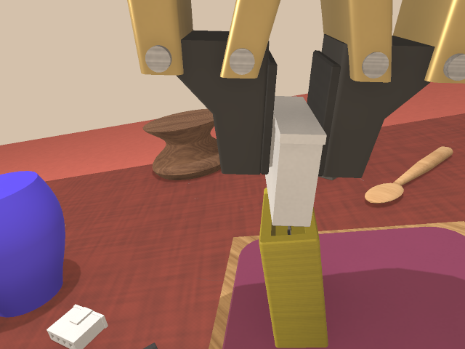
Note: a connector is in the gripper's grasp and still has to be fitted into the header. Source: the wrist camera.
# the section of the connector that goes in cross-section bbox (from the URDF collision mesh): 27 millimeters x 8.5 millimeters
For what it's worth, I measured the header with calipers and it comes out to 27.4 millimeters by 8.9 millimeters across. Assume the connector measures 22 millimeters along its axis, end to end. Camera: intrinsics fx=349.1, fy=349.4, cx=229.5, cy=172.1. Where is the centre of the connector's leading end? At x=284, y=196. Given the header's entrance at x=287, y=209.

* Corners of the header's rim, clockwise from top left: x=272, y=190, x=300, y=187, x=305, y=233, x=270, y=236
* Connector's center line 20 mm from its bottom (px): x=292, y=122
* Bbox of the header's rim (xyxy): [270, 187, 305, 236]
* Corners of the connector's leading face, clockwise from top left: x=264, y=172, x=293, y=172, x=310, y=227, x=272, y=226
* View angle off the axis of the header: 61.5°
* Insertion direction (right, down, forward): [0.16, 0.92, 0.36]
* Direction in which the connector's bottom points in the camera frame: [-0.02, 0.89, 0.46]
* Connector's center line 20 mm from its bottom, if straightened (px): x=275, y=121
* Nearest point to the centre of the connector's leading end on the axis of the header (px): x=284, y=182
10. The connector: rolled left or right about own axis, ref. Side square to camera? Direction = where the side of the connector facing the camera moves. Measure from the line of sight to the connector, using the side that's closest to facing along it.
Right
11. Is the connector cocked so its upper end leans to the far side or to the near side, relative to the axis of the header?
Near side
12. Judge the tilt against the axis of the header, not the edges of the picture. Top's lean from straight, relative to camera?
4.5° toward the camera.
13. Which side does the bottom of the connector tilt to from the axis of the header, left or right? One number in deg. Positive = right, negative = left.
-11.2
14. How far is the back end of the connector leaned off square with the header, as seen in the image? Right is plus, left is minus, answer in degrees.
11.2°
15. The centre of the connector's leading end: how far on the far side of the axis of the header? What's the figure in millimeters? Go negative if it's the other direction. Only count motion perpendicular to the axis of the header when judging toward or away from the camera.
-8.9
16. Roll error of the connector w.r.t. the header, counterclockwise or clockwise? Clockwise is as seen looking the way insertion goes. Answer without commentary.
Counterclockwise
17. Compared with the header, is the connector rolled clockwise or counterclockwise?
Counterclockwise
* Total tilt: 12.1°
